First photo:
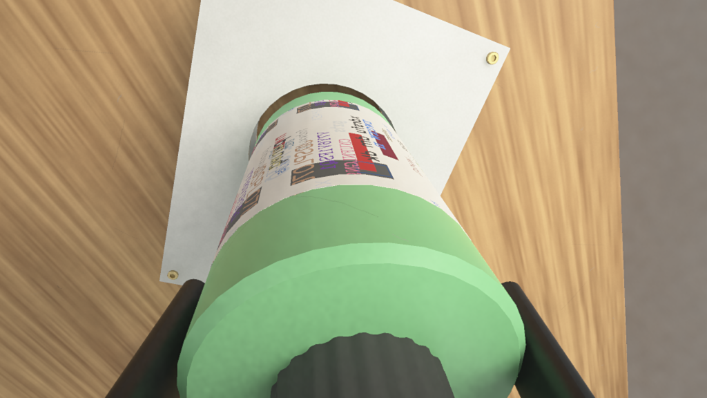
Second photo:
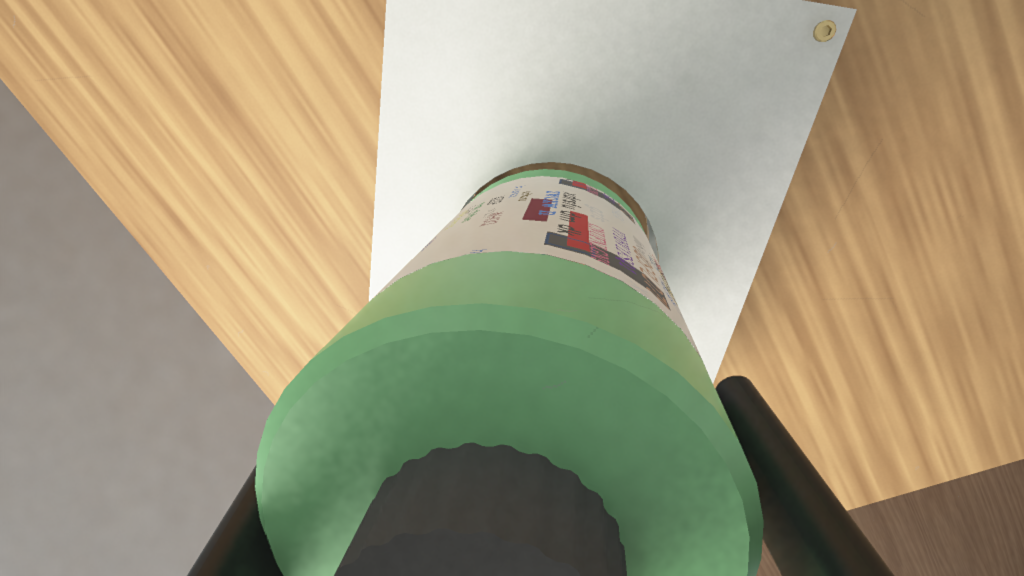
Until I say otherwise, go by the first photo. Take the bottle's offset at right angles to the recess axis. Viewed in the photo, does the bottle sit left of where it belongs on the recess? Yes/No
No

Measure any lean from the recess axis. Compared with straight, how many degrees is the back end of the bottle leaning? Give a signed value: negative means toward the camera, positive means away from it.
+2.2°

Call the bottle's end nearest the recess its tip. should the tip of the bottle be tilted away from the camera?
yes

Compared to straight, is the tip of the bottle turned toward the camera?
Yes
